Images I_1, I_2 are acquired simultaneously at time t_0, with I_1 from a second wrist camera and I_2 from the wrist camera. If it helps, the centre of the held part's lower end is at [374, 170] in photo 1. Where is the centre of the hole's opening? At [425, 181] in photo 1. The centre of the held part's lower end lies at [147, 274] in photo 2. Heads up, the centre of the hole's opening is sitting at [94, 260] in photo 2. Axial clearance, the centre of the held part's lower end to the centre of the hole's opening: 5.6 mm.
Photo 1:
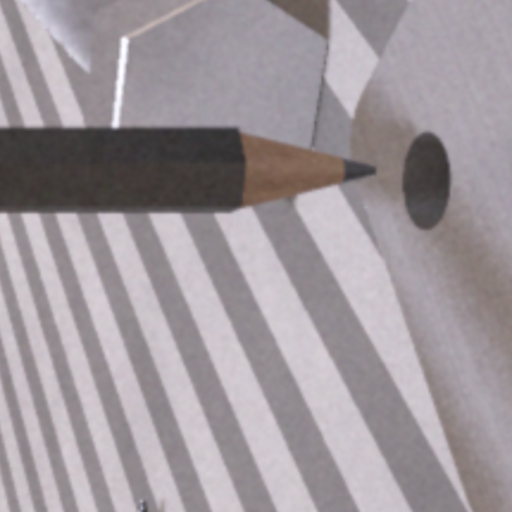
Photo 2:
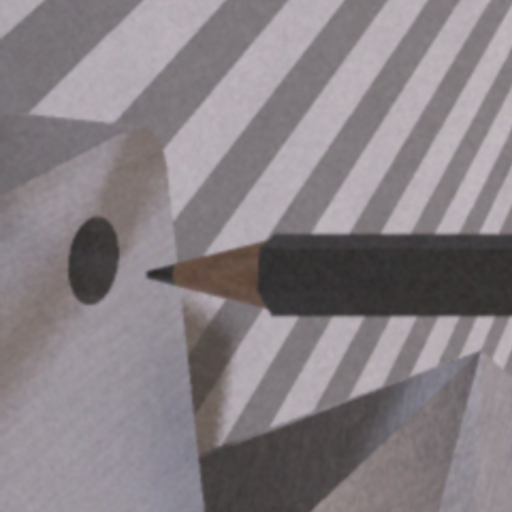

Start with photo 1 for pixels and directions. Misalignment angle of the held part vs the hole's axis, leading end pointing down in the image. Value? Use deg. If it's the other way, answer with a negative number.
-0.6
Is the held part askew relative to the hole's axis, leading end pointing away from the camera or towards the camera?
Towards
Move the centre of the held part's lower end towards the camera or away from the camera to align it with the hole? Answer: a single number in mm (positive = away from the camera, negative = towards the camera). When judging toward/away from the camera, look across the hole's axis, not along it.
0.6
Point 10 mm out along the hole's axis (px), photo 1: [329, 180]
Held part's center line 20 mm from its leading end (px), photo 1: [170, 170]
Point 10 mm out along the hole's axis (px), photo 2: [184, 270]
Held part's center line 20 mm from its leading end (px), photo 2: [330, 274]
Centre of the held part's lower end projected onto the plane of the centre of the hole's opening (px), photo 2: [97, 269]
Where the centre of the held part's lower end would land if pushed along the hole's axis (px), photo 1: [429, 171]
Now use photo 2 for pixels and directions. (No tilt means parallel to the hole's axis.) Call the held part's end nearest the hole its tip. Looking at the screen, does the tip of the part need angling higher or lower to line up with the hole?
Higher
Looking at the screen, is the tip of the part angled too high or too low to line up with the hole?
Too low
